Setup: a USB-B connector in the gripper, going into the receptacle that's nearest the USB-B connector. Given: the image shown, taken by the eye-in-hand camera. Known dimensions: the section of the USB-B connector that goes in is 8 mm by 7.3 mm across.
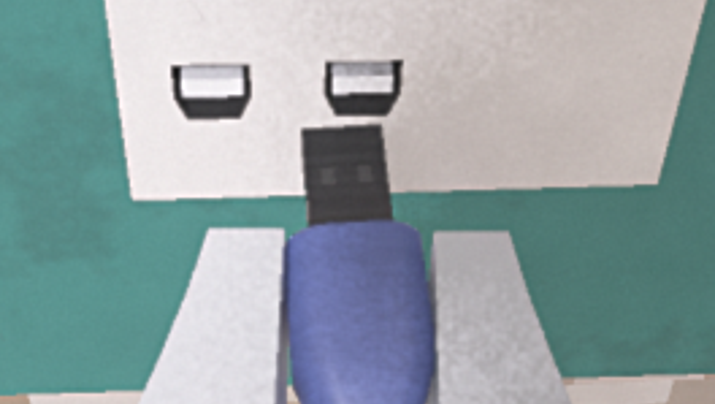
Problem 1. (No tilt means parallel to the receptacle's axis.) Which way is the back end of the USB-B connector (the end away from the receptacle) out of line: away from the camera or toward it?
Away from the camera

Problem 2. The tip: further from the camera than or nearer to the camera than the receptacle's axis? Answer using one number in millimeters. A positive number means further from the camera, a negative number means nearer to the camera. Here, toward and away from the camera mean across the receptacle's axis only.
-1.6

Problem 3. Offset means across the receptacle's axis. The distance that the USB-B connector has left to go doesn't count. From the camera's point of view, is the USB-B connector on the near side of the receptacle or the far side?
The near side.

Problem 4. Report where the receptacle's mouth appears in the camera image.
(362, 89)

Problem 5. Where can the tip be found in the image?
(340, 143)

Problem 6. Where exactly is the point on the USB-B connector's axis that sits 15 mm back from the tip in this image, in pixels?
(354, 278)

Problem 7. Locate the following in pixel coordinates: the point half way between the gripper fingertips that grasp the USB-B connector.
(358, 267)

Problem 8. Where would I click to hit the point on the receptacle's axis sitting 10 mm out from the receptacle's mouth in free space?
(370, 151)

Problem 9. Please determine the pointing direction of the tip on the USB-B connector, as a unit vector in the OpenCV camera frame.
[-0.10, -0.88, 0.47]

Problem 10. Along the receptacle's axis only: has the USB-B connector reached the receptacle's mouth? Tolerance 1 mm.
No

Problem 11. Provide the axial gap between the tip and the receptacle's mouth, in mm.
10.1 mm

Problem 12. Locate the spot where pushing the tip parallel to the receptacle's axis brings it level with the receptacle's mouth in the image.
(334, 80)

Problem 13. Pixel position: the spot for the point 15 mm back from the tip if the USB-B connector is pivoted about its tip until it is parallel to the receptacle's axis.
(350, 251)

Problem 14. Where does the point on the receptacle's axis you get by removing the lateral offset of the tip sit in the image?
(370, 152)
